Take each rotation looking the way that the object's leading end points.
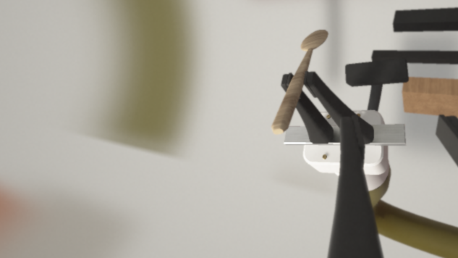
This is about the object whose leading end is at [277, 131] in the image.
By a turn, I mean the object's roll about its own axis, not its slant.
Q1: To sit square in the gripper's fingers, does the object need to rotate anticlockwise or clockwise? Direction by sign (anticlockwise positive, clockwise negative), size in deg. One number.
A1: 8
